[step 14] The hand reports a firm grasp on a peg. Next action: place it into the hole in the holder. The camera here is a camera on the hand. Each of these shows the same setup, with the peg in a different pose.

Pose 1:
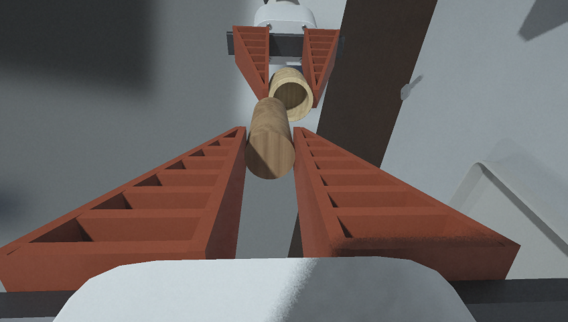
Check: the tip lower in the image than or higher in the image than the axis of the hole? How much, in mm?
lower, 1 mm
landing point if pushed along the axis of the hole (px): [270, 102]
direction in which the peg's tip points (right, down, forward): [-0.06, -0.40, 0.92]

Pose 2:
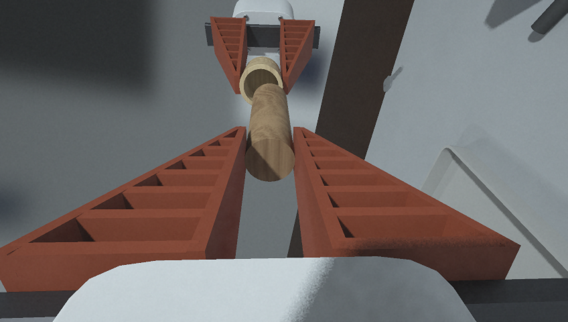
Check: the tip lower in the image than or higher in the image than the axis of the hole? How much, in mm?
higher, 1 mm
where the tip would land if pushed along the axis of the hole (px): [270, 85]
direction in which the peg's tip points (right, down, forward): [-0.06, -0.53, 0.85]

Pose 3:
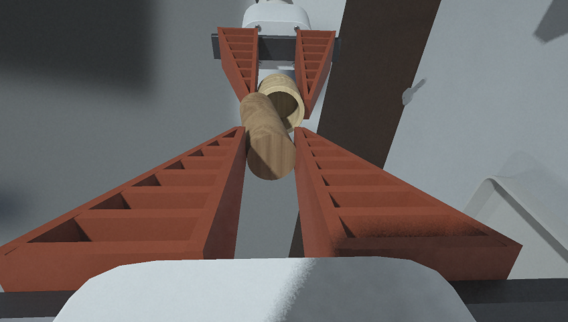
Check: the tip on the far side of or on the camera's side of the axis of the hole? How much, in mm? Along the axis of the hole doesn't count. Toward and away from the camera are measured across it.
camera's side, 2 mm
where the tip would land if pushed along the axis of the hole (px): [256, 108]
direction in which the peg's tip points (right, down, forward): [-0.19, -0.44, 0.88]

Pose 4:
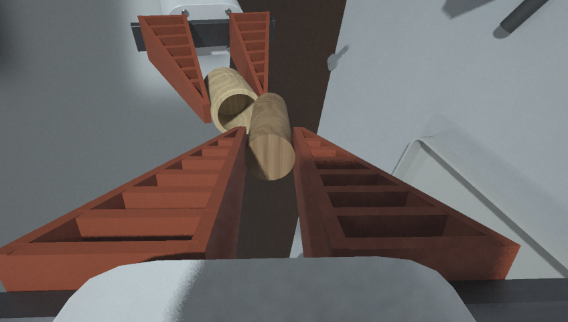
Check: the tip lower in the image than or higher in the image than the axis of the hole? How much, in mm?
higher, 2 mm
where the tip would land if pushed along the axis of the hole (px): [267, 106]
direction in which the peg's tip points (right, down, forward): [-0.06, -0.44, 0.90]

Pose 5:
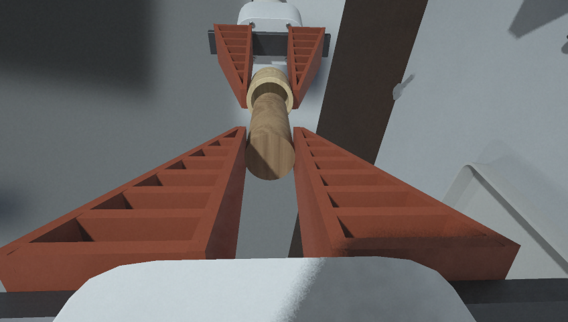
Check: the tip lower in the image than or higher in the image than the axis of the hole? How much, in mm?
0 mm
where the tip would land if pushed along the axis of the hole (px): [270, 101]
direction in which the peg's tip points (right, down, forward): [-0.06, -0.44, 0.90]

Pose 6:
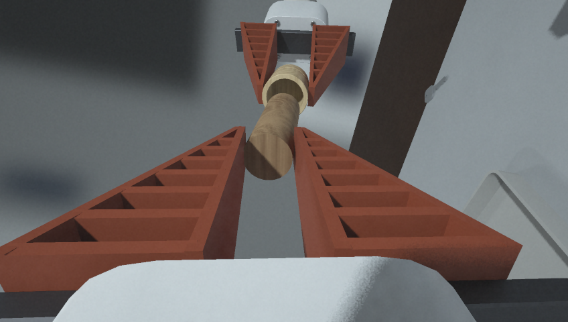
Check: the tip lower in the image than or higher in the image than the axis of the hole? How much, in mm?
lower, 2 mm
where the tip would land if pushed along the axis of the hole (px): [286, 100]
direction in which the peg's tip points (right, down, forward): [0.07, -0.44, 0.90]

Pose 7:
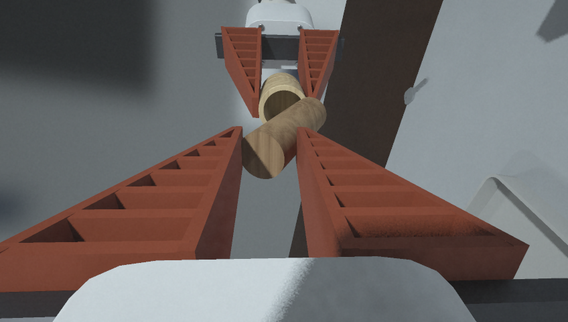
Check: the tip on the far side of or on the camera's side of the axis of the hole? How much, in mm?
far side, 5 mm
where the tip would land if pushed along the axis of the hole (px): [308, 110]
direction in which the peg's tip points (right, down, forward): [0.34, -0.38, 0.86]

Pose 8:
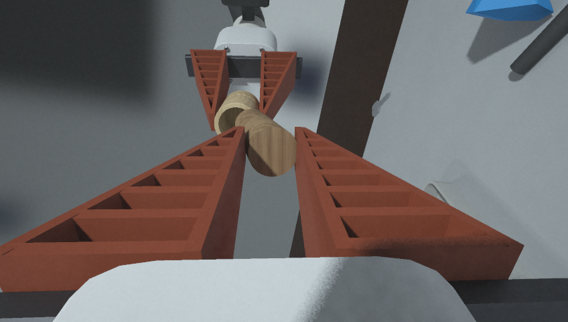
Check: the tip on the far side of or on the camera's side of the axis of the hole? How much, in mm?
camera's side, 12 mm
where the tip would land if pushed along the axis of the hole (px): [253, 114]
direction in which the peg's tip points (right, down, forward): [-0.25, -0.27, 0.93]
